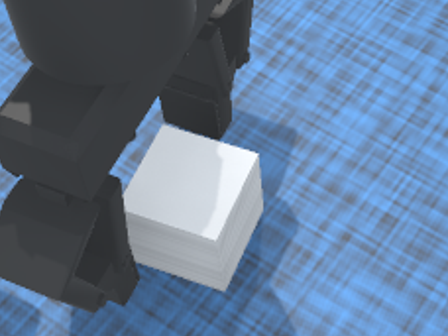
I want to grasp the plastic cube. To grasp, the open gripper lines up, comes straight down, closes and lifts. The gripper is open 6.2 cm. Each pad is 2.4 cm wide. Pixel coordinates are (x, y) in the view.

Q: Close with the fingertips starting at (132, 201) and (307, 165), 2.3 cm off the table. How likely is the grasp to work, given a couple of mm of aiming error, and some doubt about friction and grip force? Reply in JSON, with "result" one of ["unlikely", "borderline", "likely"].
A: {"result": "unlikely"}
